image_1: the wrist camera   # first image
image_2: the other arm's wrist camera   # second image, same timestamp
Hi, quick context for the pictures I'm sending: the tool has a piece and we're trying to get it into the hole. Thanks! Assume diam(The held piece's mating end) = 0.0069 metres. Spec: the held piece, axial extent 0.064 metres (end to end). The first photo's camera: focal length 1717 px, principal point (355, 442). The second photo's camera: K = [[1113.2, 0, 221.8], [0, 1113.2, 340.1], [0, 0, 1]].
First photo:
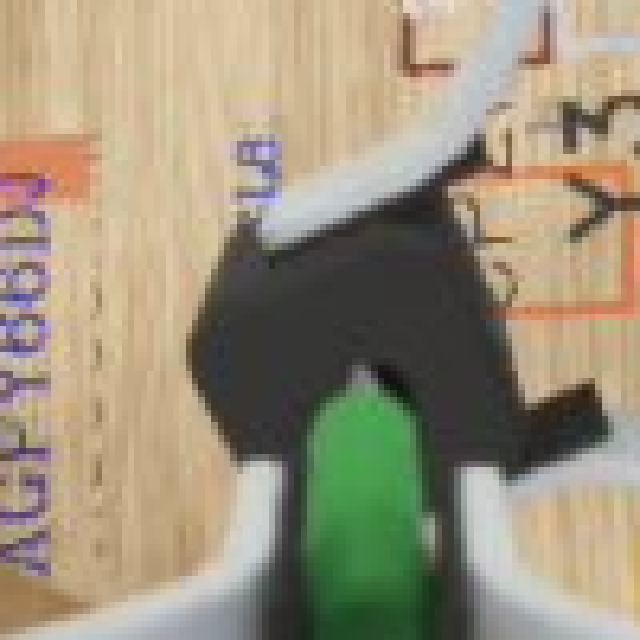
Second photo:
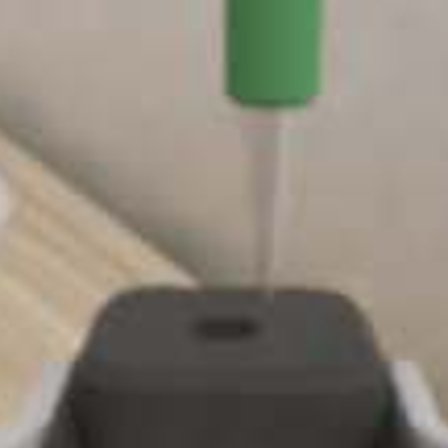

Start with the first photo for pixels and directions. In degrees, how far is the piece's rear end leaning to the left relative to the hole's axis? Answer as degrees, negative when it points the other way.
-1.1

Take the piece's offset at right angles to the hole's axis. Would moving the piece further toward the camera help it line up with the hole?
No

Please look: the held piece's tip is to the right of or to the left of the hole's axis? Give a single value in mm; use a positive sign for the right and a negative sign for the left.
-1.6

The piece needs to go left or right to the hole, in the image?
Right
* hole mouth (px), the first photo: (376, 400)
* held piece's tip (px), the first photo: (361, 371)
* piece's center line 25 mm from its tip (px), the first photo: (363, 453)
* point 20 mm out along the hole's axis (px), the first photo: (375, 466)
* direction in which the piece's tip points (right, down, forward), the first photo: [0.00, -0.33, 0.94]
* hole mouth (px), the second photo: (223, 327)
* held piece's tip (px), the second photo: (266, 298)
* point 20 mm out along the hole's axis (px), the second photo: (225, 138)
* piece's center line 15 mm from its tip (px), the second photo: (270, 155)
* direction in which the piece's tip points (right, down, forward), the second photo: [-0.01, 0.94, 0.35]
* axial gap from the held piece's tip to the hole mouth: 3.4 mm
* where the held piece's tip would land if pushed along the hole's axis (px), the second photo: (265, 329)
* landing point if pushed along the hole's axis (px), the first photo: (362, 361)
